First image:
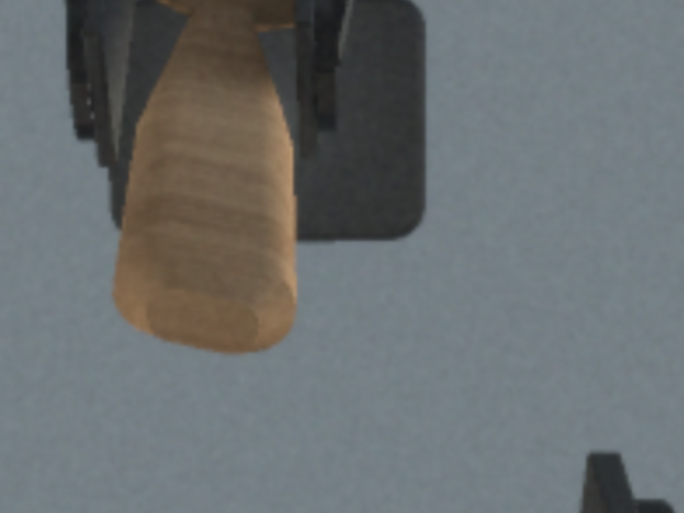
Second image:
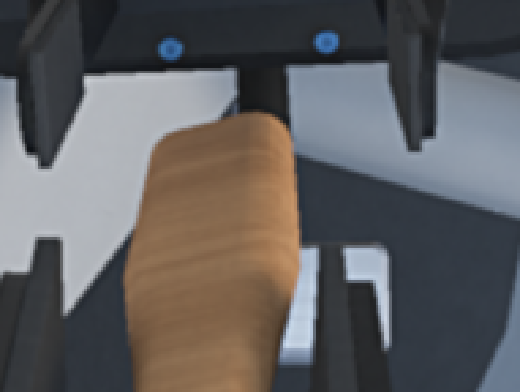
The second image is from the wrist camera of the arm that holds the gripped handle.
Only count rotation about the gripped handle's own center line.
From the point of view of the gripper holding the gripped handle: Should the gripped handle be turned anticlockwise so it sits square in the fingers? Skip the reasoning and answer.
No

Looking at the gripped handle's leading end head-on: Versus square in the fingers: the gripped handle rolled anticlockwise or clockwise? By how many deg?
16° clockwise
